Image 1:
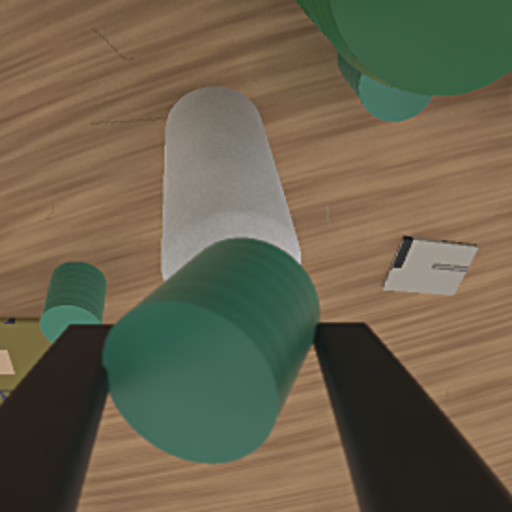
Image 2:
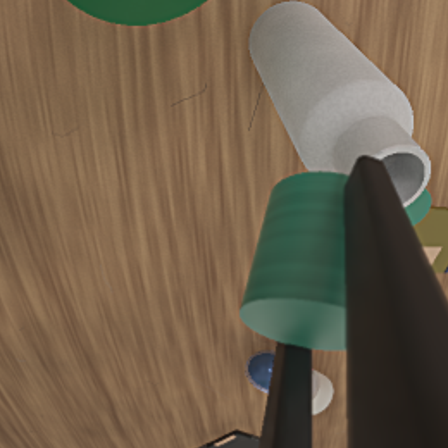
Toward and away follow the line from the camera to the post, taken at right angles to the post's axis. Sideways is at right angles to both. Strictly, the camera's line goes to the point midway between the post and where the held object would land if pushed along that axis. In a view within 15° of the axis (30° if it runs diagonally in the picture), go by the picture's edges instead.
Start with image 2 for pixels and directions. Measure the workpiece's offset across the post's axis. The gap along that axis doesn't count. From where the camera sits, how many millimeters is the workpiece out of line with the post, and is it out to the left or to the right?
12.1 mm, to the left
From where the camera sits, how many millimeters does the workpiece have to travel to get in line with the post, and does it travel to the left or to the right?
12.1 mm, to the right
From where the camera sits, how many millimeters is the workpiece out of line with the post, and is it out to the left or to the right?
12.1 mm, to the left
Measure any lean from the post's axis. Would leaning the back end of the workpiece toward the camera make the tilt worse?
No
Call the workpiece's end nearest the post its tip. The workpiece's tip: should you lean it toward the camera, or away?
away
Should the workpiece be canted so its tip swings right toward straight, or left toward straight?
Left
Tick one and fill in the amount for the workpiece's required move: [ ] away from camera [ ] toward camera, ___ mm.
Away from camera, 12.3 mm
